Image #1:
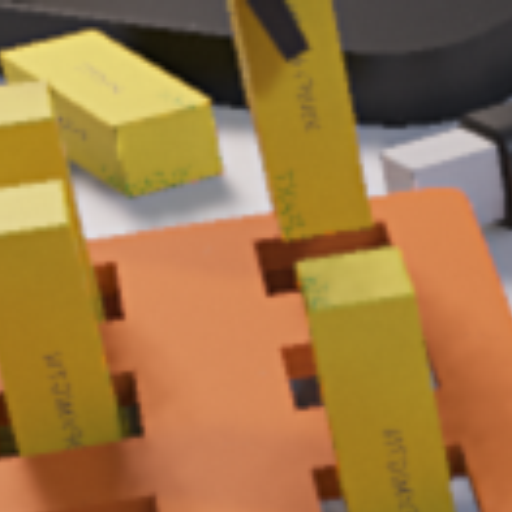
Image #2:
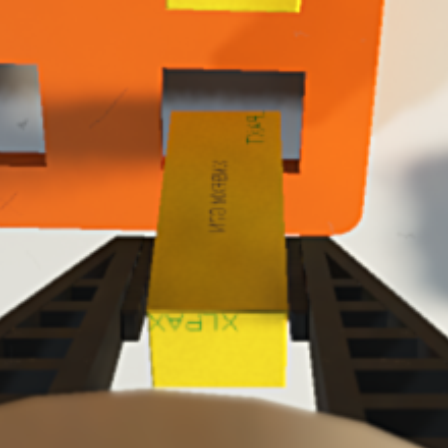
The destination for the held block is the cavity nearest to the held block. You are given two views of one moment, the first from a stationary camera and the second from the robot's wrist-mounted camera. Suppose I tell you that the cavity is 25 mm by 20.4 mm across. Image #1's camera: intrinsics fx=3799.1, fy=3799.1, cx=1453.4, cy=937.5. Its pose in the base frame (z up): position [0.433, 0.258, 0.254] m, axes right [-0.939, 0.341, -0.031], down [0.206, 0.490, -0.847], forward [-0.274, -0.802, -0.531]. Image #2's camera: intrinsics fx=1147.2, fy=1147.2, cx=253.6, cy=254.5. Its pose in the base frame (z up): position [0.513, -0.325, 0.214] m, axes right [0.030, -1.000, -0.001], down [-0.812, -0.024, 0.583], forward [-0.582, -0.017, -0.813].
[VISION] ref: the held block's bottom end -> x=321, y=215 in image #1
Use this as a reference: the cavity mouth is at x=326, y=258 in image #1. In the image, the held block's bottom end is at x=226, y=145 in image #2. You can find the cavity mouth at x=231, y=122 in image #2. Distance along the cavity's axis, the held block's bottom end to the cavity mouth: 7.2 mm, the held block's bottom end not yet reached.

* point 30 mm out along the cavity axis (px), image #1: x=289, y=70
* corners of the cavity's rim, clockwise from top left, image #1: x=251, y=240, x=384, y=220, x=403, y=276, x=266, y=297
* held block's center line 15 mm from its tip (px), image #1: x=302, y=121
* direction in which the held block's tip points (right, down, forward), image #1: [0.03, 0.85, 0.53]
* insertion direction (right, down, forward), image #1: [0.03, 0.85, 0.53]
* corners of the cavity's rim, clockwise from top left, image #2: x=159, y=67, x=306, y=71, x=300, y=173, x=161, y=170
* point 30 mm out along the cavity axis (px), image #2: x=228, y=217
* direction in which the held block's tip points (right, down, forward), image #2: [0.00, -0.58, 0.81]
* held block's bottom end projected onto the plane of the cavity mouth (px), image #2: x=227, y=124
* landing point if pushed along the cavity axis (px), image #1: x=330, y=259
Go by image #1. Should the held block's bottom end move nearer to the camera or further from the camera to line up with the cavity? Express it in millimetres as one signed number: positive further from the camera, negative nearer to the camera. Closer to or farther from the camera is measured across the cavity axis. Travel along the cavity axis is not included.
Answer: +1
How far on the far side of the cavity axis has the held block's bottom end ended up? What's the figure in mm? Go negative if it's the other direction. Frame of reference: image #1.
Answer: -1
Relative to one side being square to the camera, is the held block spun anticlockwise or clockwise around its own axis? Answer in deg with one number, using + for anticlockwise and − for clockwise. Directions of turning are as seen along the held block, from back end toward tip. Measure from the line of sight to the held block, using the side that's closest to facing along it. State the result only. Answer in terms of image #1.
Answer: +4
